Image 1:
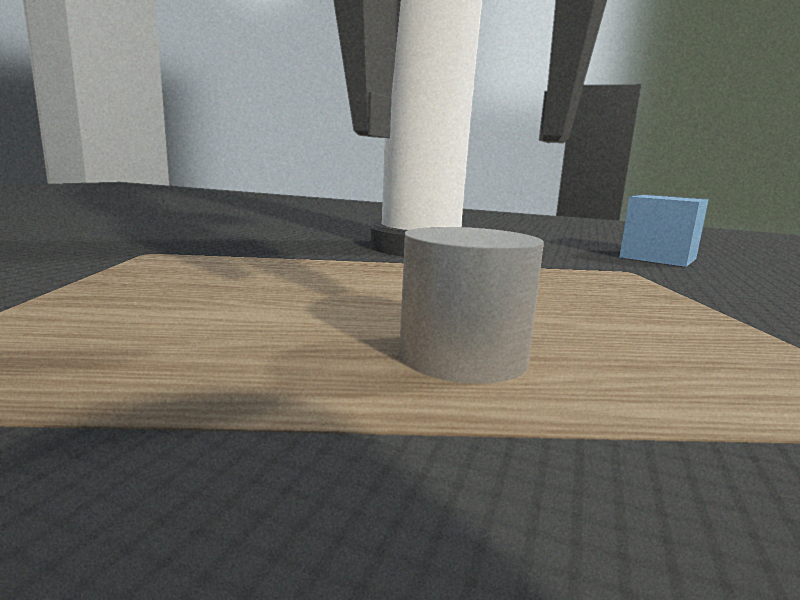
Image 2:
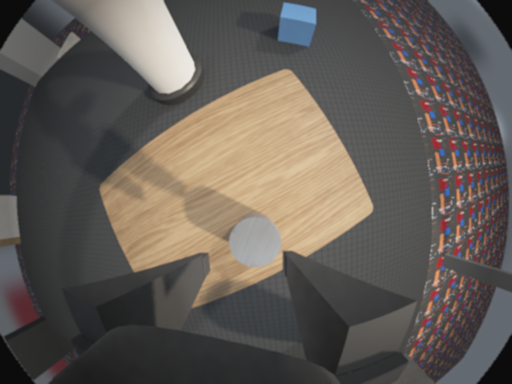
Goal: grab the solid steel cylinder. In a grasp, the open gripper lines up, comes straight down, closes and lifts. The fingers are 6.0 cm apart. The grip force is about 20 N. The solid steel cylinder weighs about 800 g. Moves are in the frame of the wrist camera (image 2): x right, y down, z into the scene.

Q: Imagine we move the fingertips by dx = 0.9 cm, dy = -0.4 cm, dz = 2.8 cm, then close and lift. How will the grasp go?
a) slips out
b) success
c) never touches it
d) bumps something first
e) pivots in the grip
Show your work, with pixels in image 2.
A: Open fingertips: [225, 247] and [287, 245]
Their height above the table: 5.5 cm
Way in: clear.
Between the pads: nothing. They close 0.6 cm short of it.
Answer: c

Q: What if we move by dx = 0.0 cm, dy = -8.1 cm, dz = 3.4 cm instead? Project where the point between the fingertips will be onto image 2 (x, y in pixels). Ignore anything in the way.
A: [247, 165]

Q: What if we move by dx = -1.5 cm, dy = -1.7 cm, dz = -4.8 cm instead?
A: [212, 263]

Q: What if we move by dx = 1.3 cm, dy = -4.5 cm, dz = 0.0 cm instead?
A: [261, 206]

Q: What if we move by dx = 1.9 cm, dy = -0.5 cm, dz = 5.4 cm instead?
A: [265, 239]
